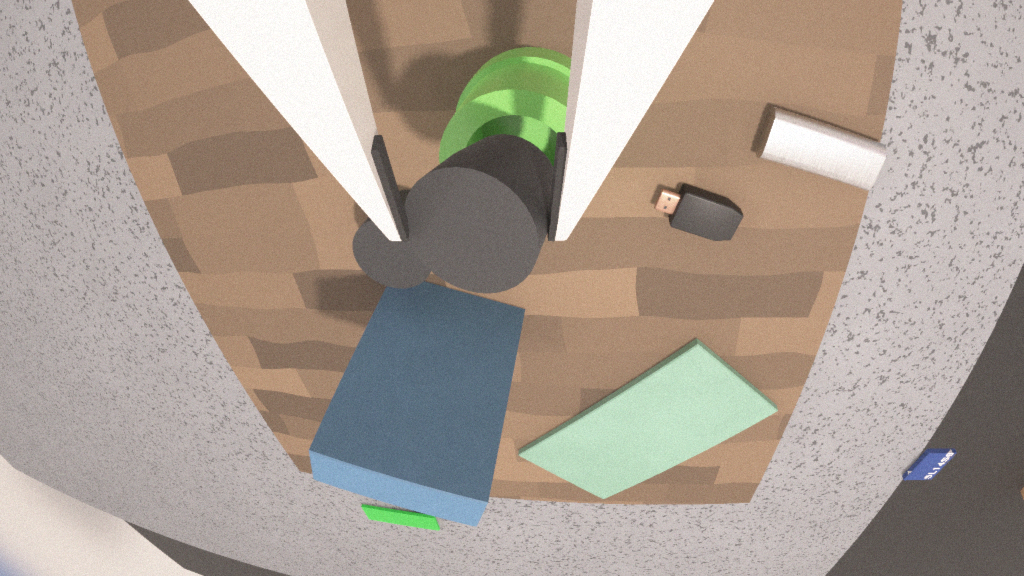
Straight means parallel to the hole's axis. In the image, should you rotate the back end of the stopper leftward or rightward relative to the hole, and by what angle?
Rightward, 10.4°

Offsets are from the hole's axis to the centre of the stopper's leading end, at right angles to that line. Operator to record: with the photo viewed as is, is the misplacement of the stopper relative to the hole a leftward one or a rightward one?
Leftward

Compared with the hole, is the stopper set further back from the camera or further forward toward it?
Further forward

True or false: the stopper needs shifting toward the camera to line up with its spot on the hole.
False

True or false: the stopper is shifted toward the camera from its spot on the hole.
True
